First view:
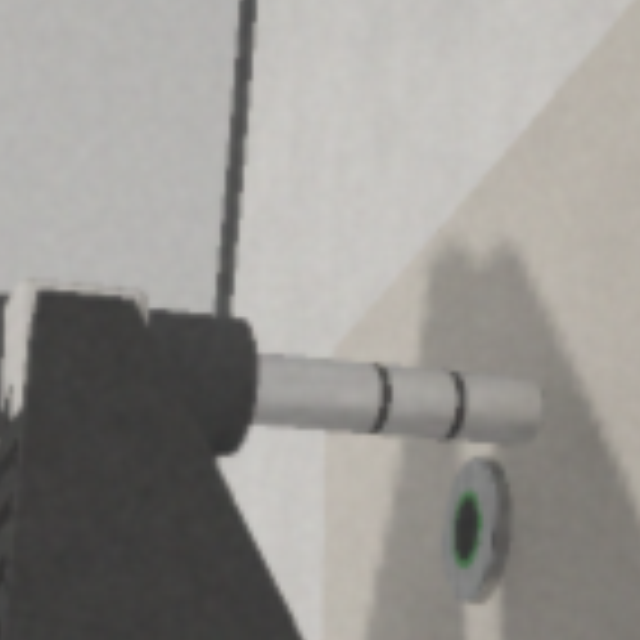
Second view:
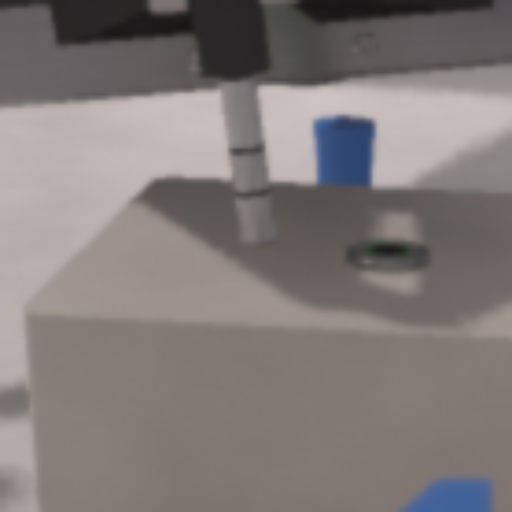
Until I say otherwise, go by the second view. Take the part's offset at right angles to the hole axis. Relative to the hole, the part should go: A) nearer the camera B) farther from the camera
B
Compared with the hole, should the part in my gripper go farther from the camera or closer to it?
It should go farther from the camera.
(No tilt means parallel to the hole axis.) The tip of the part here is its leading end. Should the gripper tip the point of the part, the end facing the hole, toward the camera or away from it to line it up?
Away from it
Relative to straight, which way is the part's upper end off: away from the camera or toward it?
Its upper end is off away from the camera.
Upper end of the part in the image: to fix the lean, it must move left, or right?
right
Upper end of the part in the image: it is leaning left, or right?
left
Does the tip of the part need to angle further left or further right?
Further left
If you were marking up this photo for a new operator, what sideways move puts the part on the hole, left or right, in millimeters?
Right, 23 mm
